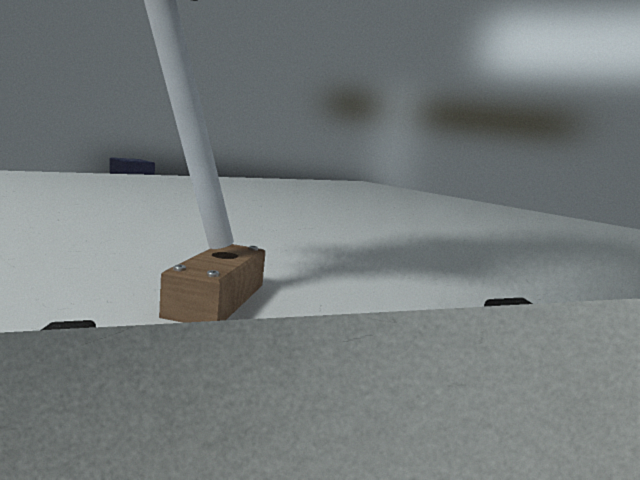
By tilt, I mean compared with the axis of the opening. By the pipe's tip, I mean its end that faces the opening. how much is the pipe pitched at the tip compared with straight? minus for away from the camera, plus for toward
-6°

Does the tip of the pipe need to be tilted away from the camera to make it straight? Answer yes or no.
no

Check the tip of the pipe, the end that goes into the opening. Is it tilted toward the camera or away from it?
Away from it

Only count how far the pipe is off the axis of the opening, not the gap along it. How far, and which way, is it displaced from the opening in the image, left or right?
2.2 mm left

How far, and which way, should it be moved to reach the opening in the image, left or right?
2.2 mm right

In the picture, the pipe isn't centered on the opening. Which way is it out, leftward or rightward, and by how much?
Leftward, 2.2 mm

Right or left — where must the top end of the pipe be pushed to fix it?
It must be pushed to the right.
